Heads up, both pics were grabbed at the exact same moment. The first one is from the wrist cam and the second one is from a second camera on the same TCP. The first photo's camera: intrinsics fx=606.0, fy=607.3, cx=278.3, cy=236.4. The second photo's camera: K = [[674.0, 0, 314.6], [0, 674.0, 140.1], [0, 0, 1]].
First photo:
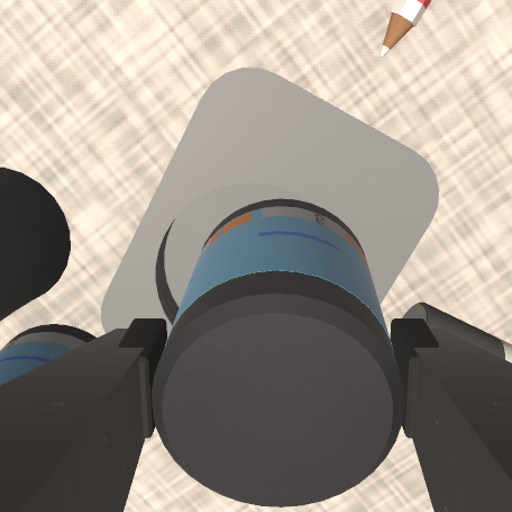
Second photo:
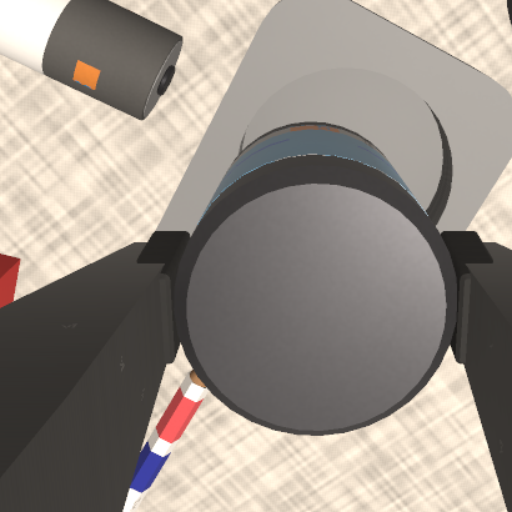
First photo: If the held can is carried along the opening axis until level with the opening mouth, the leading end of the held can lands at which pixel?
(282, 261)
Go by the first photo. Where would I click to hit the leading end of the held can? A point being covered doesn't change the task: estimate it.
(282, 277)
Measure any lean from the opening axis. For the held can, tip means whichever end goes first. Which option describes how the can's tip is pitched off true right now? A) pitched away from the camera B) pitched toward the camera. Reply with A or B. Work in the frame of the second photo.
A
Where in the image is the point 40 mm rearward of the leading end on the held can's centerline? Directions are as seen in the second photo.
(315, 285)
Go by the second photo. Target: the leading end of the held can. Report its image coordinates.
(311, 213)
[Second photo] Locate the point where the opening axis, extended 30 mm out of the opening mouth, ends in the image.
(351, 226)
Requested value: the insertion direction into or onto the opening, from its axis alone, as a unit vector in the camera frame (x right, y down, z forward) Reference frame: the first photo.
[0.00, -0.26, 0.97]
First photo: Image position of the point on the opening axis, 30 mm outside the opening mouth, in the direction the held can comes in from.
(245, 328)
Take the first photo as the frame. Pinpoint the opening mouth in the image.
(252, 278)
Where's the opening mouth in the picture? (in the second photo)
(344, 175)
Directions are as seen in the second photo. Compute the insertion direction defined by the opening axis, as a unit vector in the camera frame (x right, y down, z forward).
[0.00, -0.24, 0.97]
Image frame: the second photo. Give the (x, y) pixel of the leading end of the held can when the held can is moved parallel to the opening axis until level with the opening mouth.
(311, 194)
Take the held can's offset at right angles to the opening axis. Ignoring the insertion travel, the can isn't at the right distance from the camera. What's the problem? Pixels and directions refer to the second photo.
It's too far from the camera.
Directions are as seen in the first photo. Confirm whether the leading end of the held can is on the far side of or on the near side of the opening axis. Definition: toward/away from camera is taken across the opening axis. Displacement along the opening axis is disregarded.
near side
